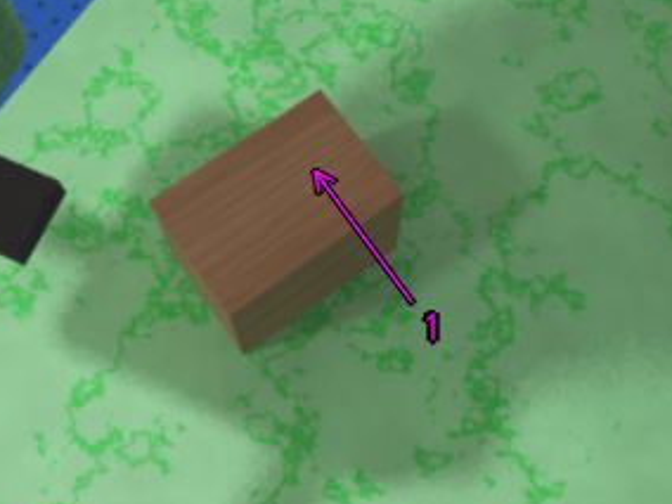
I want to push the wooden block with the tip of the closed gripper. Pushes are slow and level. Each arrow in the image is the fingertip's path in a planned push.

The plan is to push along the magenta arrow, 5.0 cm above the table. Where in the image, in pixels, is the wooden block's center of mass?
(280, 226)

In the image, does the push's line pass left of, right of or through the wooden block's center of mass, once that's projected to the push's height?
Right of it

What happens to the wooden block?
It slides, and turns counterclockwise by about 50° (seen from above).
